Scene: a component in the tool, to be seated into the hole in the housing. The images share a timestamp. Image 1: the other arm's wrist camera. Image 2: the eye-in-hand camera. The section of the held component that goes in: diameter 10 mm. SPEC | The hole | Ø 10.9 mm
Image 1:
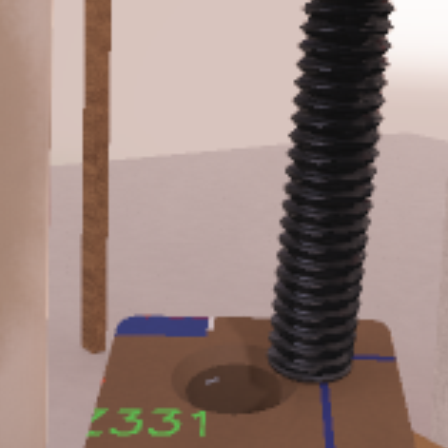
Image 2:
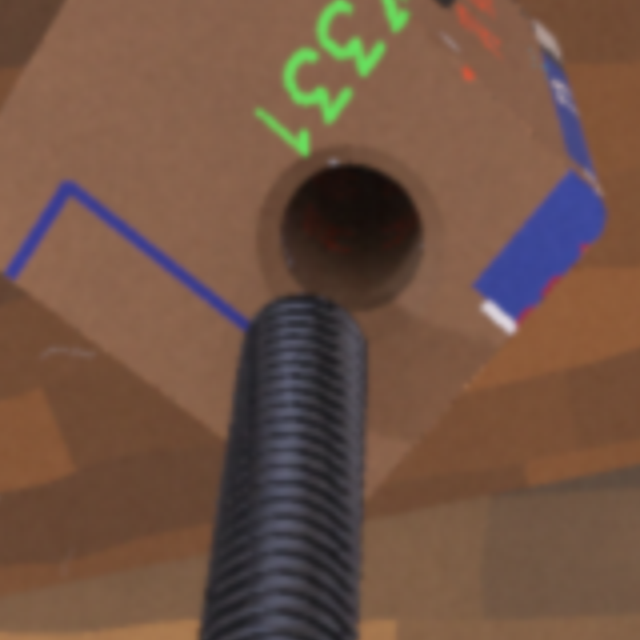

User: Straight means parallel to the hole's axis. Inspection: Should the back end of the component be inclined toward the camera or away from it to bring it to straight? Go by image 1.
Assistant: The back end should be inclined 4° toward the camera.
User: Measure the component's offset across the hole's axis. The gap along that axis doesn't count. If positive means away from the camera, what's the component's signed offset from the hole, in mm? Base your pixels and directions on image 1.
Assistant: +2 mm
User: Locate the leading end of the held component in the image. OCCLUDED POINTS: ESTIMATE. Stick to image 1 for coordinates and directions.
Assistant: (309, 364)
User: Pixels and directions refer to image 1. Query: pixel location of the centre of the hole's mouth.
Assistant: (235, 377)
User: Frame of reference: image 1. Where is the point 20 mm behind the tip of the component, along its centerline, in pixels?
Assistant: (328, 197)
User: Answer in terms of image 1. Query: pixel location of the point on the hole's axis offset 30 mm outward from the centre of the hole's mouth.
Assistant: (239, 121)
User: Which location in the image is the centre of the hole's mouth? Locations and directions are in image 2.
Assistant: (351, 247)
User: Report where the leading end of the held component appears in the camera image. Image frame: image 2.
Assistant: (305, 351)
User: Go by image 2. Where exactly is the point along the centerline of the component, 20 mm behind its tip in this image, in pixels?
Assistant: (292, 491)
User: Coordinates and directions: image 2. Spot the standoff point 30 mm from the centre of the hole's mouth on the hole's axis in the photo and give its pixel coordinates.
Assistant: (332, 415)
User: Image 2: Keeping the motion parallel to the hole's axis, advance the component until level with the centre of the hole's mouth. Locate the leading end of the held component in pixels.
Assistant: (305, 348)
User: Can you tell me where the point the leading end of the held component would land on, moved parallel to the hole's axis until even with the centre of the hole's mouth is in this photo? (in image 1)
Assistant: (309, 368)
